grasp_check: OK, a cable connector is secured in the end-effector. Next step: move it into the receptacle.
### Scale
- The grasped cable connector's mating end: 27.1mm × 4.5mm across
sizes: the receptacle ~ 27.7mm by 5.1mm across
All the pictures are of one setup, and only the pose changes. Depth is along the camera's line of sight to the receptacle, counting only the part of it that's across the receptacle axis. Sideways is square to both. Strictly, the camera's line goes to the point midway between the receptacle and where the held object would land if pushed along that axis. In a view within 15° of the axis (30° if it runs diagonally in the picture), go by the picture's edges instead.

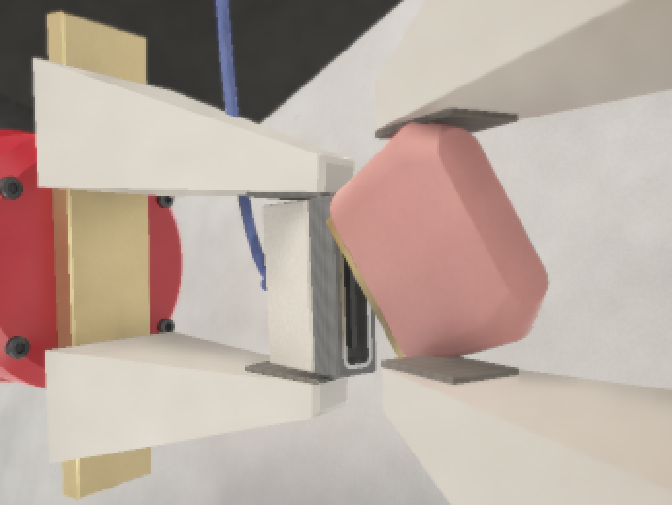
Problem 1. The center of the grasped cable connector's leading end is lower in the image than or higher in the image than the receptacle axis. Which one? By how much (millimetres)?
0 mm

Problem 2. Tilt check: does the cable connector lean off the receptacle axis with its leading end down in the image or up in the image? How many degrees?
15° down

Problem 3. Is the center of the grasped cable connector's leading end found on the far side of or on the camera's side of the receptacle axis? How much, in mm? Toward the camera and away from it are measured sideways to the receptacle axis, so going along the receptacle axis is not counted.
0 mm

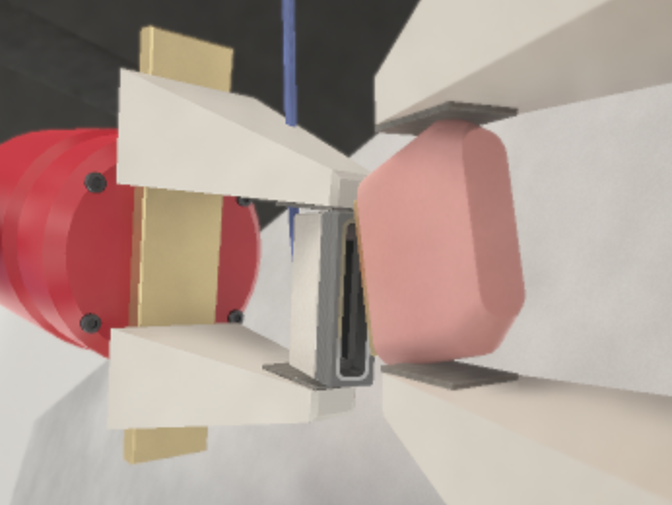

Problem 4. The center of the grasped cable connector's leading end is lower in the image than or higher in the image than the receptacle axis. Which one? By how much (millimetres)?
5 mm higher

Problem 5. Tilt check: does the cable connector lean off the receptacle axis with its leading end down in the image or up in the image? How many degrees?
14° down

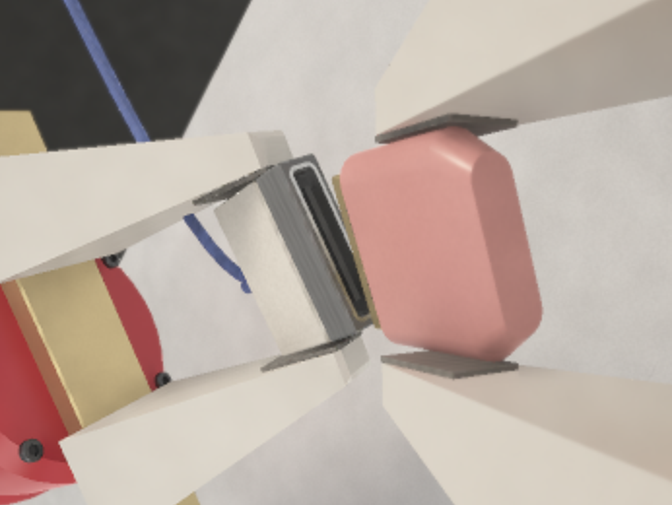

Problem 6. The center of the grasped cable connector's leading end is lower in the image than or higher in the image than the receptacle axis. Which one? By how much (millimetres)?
4 mm lower

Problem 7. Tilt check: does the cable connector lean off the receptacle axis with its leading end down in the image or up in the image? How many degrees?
11° up

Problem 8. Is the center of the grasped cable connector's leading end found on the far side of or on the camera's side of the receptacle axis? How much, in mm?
1 mm to the far side

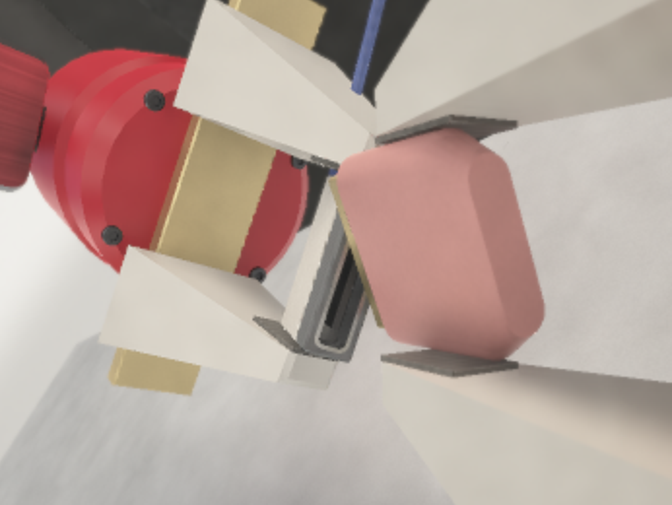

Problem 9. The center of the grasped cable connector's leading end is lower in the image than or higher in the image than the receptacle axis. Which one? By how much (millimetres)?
4 mm higher

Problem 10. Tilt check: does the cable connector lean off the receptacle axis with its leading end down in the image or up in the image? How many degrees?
10° down

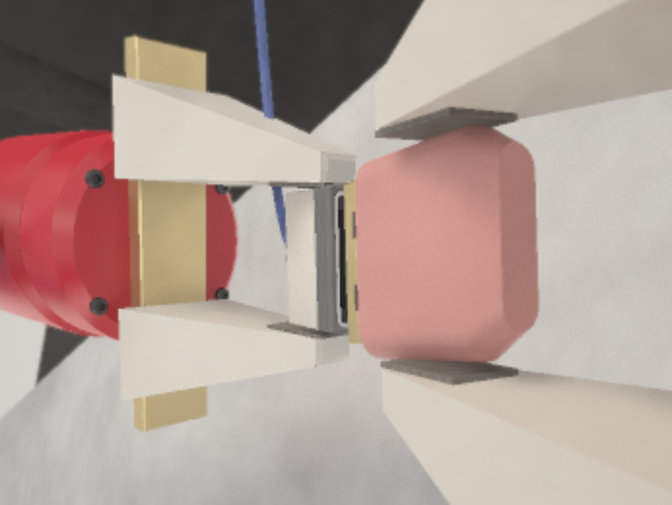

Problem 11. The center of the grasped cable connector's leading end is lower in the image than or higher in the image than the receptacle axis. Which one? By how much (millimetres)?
1 mm lower

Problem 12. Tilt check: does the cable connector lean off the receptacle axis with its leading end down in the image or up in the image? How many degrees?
6° down

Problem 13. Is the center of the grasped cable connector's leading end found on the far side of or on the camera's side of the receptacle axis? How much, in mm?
15 mm to the camera's side

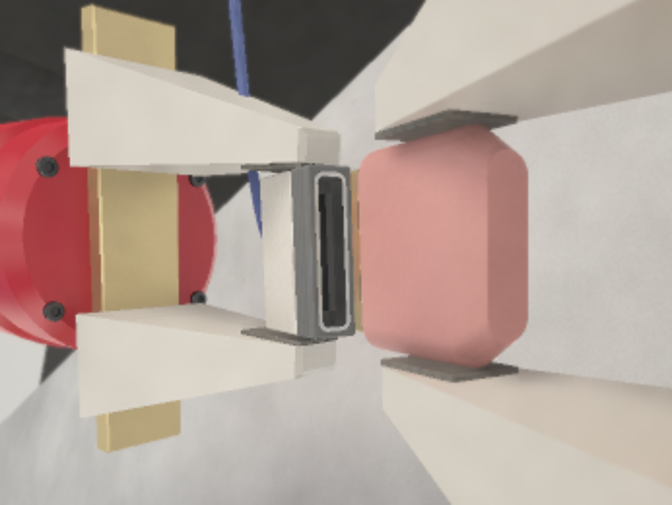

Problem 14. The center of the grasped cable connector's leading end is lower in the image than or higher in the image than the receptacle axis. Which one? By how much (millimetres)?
0 mm

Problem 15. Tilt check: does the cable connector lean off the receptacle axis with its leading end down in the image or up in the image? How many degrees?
0°

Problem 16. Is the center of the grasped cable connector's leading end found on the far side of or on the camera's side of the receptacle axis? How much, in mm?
0 mm

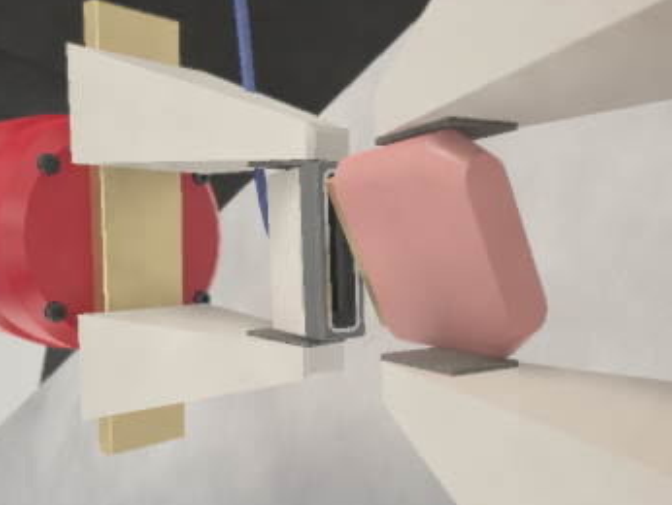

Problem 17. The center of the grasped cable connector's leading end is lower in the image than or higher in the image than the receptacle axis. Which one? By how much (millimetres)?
0 mm

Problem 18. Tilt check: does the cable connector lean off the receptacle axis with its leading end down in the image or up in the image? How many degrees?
0°

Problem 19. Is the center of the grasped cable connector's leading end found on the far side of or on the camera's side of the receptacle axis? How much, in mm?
0 mm

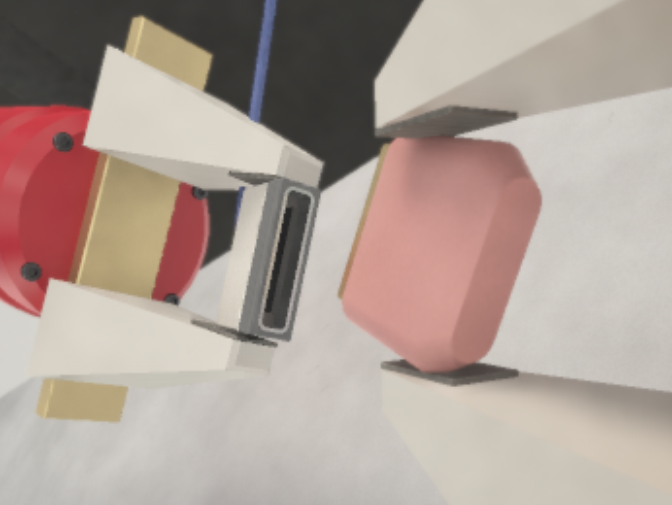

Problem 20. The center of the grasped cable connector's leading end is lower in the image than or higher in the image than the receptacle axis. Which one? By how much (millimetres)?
5 mm higher

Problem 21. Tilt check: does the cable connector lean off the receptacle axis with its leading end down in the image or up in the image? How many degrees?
12° up

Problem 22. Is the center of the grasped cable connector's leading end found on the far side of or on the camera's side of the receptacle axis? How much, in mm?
5 mm to the far side
